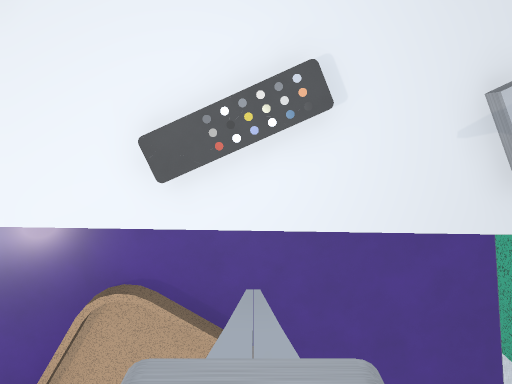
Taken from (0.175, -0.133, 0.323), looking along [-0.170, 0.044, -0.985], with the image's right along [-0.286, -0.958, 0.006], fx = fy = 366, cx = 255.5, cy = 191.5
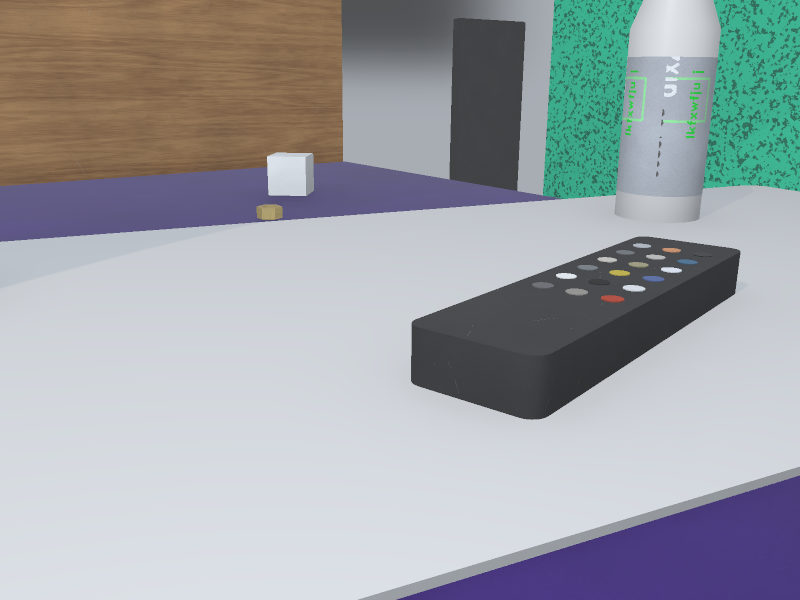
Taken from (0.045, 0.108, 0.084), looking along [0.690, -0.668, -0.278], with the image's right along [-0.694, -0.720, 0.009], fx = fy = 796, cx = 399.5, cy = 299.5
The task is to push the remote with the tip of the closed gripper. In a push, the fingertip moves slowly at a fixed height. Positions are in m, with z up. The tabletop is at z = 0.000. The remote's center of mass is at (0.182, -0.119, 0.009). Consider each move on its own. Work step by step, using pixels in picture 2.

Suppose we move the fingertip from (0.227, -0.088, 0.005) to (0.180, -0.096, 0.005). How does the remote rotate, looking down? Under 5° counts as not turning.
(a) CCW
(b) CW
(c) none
Center of mass: (602, 304)
Path: (440, 304) to (566, 330)
Looking along the push, its line passes 0.023 m right of the center of mass.
Pushing on the right turns it counterclockwise.
Answer: a

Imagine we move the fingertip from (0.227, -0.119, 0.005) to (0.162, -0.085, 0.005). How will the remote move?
Center of mass: (602, 304)
Path: (498, 290) to (595, 354)
Looking along the push, its line passes 0.021 m right of the center of mass.
Pushing on the right turns it counterclockwise.
Answer: It slides, and turns counterclockwise by about 25° (seen from above).

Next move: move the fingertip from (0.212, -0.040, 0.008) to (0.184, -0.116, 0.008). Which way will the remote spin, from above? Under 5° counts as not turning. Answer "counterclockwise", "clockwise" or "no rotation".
Center of mass: (602, 304)
Path: (368, 334) to (593, 305)
The line of the push goes through the center of mass.
The fingertip meets that side 63° from head-on, so it slides along it, and the force ends up right of the center of mass.
That turns it counterclockwise.
Answer: counterclockwise

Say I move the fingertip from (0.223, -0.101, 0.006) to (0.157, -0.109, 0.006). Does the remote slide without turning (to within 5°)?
Center of mass: (602, 304)
Path: (473, 297) to (654, 336)
Looking along the push, its line passes 0.013 m right of the center of mass.
Pushing on the right turns it counterclockwise.
Answer: No.
